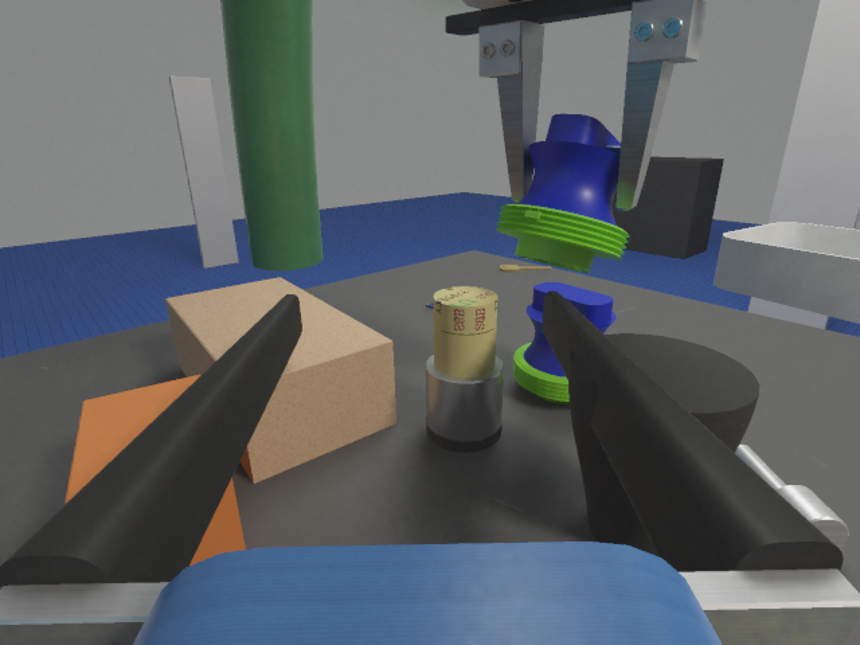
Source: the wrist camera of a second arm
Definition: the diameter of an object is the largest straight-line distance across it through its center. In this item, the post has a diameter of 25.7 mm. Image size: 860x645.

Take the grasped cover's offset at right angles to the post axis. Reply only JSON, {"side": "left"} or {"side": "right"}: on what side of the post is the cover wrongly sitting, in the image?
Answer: {"side": "right"}
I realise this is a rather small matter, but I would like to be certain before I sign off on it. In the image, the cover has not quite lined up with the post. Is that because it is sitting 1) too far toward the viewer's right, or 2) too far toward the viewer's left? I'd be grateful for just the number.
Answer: 1
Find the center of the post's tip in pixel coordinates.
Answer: [465, 295]
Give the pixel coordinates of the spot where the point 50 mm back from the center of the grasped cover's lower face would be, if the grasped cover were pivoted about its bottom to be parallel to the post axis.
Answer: [561, 131]
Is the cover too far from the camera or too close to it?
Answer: Too far from the camera, by 11.0 mm.
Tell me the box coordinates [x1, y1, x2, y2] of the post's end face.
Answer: [433, 286, 497, 306]
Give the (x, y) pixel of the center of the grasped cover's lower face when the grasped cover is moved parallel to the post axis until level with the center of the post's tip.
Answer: [549, 290]
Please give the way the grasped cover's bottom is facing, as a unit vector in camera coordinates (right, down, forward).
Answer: [-0.24, 0.96, 0.13]
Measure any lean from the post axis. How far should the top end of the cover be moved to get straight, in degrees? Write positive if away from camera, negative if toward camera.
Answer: -15°
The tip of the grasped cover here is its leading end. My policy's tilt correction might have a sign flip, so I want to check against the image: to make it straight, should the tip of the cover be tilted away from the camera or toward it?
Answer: The tip should be tilted away from the camera.
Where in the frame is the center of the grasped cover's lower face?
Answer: [551, 264]
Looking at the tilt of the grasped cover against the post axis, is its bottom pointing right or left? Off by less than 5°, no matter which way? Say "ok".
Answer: Left
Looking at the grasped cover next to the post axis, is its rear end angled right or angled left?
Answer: Right
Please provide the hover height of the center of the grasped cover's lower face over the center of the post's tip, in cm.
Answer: 1.12 cm
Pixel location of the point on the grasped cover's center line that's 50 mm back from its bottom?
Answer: [586, 139]
